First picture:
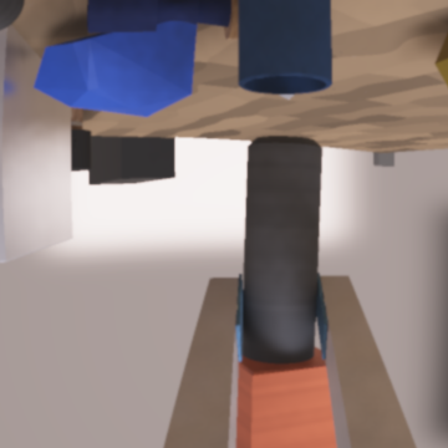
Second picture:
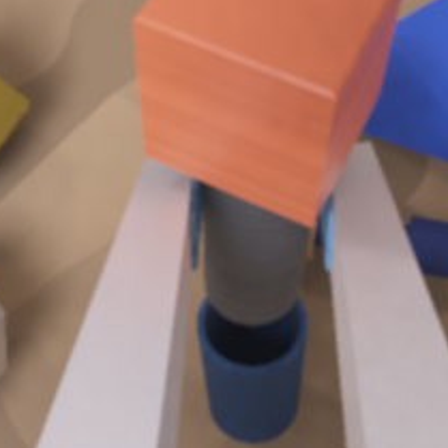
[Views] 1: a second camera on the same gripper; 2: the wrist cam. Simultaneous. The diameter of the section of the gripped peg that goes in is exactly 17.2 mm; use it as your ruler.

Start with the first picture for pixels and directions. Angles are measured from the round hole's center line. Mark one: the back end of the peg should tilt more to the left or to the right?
right
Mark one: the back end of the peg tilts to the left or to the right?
left
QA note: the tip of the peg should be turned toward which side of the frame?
Left
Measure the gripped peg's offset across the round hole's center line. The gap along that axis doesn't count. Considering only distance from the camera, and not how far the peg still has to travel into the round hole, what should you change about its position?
Move it closer to the camera
